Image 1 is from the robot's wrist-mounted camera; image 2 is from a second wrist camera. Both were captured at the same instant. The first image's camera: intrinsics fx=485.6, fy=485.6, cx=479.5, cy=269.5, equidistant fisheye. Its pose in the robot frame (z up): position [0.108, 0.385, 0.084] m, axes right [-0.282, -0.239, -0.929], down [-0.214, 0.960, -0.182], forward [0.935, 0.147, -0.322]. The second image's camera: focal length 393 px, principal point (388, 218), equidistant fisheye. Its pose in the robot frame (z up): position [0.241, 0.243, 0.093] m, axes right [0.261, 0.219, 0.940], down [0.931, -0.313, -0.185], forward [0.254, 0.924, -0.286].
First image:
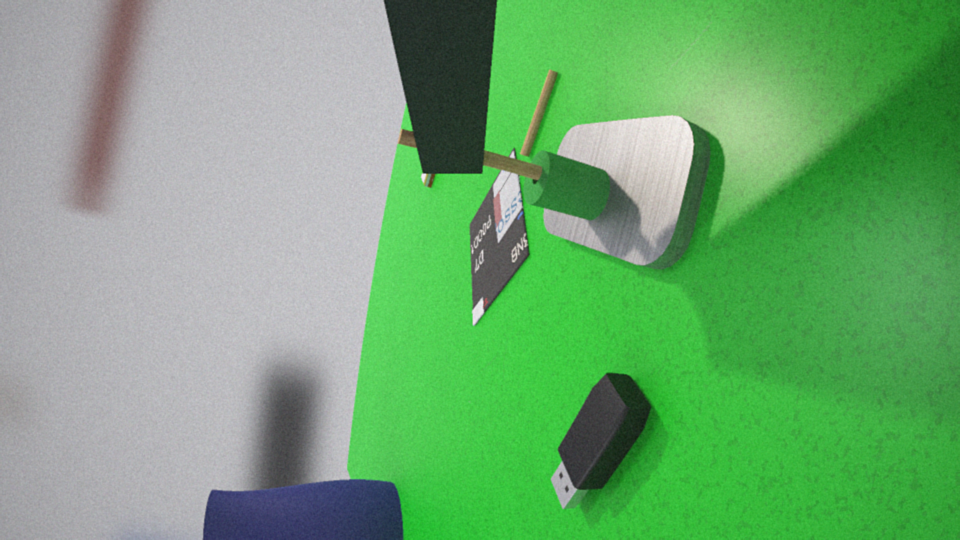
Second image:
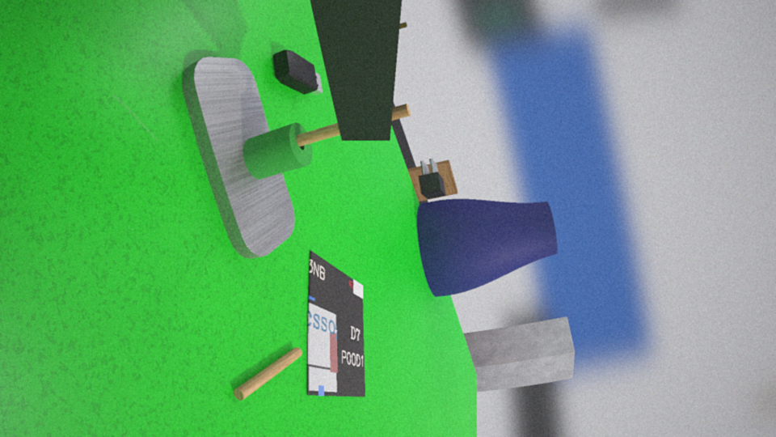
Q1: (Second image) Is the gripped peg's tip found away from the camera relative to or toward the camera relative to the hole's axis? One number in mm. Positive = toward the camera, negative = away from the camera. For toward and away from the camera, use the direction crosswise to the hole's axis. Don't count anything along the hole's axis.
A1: 1

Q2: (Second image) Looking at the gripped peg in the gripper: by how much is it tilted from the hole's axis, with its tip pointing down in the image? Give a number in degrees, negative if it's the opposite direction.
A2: 0
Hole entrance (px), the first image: (535, 177)
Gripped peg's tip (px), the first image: (538, 172)
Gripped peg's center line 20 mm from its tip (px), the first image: (475, 155)
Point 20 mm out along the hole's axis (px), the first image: (473, 160)
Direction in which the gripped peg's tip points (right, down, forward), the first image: [0.93, 0.18, 0.32]
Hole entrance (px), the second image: (301, 144)
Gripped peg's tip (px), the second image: (299, 140)
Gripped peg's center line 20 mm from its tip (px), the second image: (348, 126)
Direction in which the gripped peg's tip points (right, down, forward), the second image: [-0.94, 0.19, 0.29]
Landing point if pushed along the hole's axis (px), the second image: (298, 140)
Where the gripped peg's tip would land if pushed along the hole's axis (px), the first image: (539, 173)
